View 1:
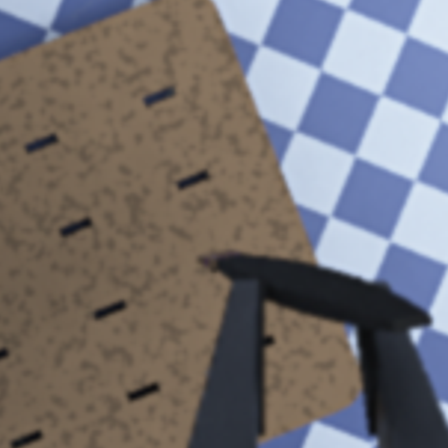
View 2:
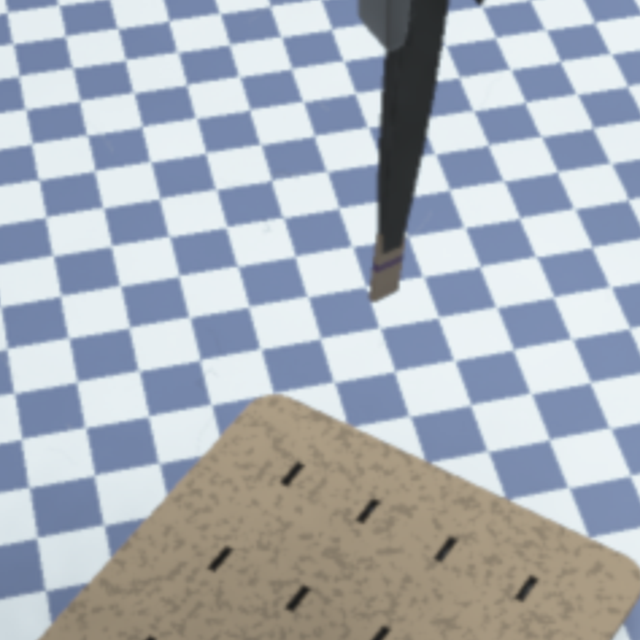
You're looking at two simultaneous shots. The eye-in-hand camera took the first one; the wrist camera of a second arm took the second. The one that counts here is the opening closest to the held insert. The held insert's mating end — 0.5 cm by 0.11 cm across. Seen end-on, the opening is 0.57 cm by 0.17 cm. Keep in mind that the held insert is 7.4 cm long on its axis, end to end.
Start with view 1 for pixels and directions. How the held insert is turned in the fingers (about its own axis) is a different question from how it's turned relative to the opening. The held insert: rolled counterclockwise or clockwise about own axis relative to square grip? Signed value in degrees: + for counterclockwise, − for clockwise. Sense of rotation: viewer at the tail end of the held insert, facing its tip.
9
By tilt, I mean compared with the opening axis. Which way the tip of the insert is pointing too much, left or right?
It points too much to the left.
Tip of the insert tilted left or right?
Left
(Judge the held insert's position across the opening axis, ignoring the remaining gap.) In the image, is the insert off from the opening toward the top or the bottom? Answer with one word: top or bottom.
bottom
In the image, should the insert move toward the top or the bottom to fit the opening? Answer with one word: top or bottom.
top
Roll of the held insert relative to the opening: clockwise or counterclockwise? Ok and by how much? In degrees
13° clockwise
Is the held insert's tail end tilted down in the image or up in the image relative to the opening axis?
Up
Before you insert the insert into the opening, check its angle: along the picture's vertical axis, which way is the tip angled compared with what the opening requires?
Down
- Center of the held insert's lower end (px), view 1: [214, 255]
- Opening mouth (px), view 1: [193, 180]
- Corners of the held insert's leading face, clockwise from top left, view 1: [196, 255], [230, 248], [231, 256], [197, 263]
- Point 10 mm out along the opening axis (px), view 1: [195, 187]
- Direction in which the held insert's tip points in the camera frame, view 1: [-0.28, 0.01, 0.96]
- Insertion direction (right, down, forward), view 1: [-0.09, -0.07, 0.99]
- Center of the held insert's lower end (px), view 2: [383, 295]
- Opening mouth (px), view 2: [367, 511]
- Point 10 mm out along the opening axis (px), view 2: [366, 472]
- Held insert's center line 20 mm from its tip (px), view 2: [400, 162]
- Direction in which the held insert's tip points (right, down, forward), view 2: [-0.12, 0.67, 0.73]
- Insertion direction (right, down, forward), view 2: [-0.01, 0.53, 0.85]
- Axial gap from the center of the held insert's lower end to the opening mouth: 51.0 mm
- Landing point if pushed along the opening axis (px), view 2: [386, 524]
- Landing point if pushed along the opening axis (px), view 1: [197, 204]
